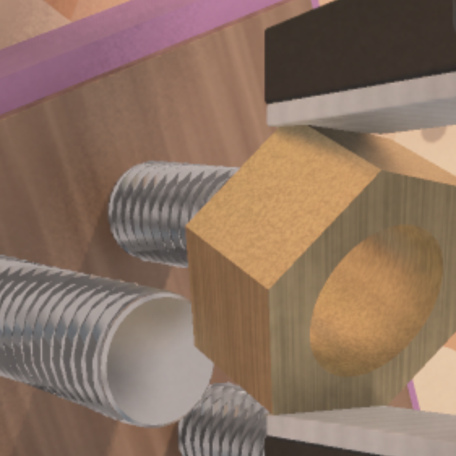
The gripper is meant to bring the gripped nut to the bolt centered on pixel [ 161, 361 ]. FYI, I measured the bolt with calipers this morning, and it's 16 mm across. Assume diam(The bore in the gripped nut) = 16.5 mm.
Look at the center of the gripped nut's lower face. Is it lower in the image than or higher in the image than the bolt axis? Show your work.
Leading end at [291, 240], bolt at [161, 361]
Gap along the axis ≈ 15.5 mm
Pushed straight on, it lands at [204, 228]
Its miss has a component of 138.6 px up in the image
Scale that way ≈ 8.89 px/mm
Offset = 138.6 / 8.89 = 15.6 mm
Answer: higher
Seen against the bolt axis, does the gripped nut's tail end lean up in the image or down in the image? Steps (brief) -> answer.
Leading end at [291, 240]
10 mm back along its center line: [353, 285]
If it were straight, that would be at [356, 249]
The difference has a component of 34.7 px down in the image
At about 10.27 px/mm, that's 34.7 / 10.27 = 3.4 mm
Its tail end leans asin(3.4 / 10) = 20° that way, so its leading end points up in the image
Answer: down
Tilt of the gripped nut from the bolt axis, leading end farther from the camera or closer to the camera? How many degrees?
closer, 7°
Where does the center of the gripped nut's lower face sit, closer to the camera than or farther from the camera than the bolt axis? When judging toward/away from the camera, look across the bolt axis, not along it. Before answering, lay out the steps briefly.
Leading end at [291, 240], bolt at [161, 361]
Gap along the axis ≈ 15.5 mm
Pushed straight on, it lands at [204, 228]
Its miss has a component of 13.8 px farther from the camera
Scale that way ≈ 7.26 px/mm
Offset = 13.8 / 7.26 = 1.9 mm
Answer: farther
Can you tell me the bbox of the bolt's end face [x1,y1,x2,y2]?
[106, 297, 214, 424]
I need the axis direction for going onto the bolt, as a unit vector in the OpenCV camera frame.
[-0.54, -0.11, 0.84]
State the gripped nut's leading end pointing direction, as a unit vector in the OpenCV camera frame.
[-0.53, -0.45, 0.72]
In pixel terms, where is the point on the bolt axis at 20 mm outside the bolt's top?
[272, 394]
